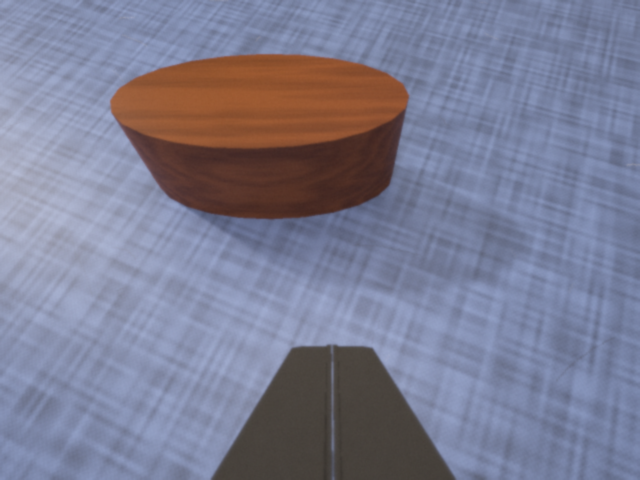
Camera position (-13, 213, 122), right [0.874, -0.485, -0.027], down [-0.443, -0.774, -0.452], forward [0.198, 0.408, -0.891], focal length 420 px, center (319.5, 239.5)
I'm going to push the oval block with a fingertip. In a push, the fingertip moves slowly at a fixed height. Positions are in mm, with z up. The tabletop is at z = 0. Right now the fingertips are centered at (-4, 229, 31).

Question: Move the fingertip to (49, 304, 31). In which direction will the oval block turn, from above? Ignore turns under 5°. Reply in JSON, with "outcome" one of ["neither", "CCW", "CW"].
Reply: {"outcome": "CCW"}

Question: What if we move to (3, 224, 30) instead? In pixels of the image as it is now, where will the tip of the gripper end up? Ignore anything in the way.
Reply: (374, 359)
